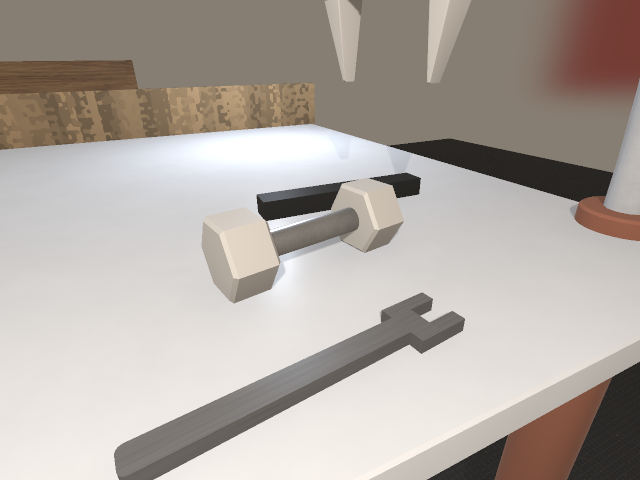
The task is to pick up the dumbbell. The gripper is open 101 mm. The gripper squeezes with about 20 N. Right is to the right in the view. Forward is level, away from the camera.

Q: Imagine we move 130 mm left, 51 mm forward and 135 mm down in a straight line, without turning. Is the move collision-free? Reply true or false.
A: true
